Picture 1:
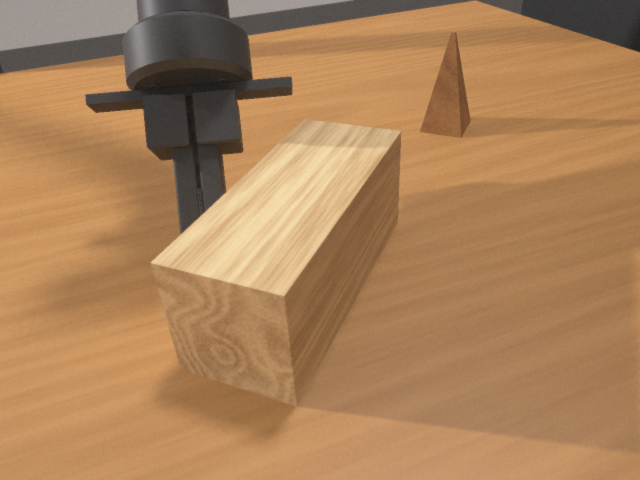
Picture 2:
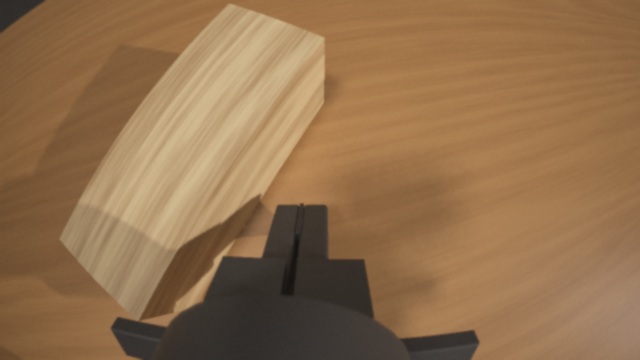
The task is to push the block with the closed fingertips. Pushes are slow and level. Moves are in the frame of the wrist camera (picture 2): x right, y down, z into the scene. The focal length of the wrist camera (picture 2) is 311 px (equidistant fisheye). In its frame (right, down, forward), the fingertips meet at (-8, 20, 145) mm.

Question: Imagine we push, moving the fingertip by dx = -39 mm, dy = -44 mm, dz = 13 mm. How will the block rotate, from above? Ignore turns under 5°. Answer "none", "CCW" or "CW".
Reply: CCW

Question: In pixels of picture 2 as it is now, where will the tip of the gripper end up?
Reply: (231, 133)

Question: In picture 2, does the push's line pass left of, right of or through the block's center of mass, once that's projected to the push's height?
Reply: Right of it
